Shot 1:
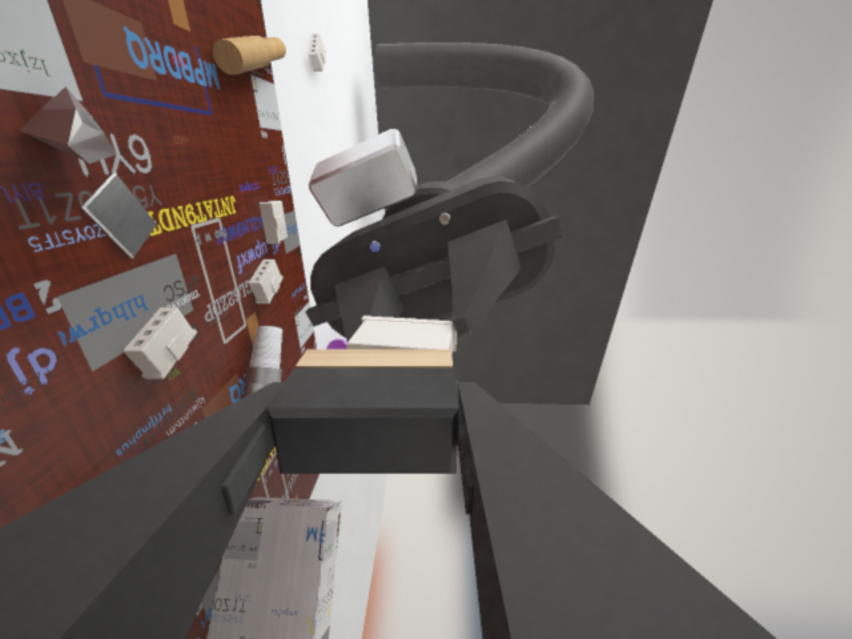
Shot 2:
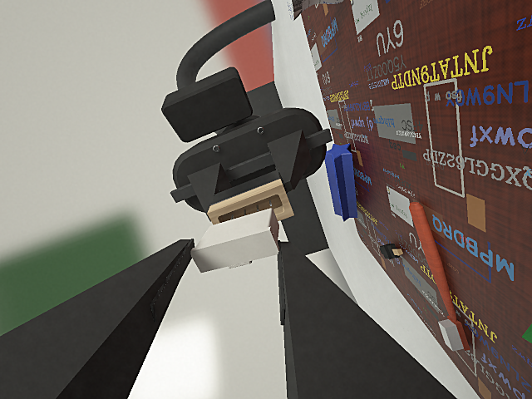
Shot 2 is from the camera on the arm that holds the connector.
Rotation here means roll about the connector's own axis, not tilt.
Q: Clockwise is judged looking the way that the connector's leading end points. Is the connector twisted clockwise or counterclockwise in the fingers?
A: Counterclockwise
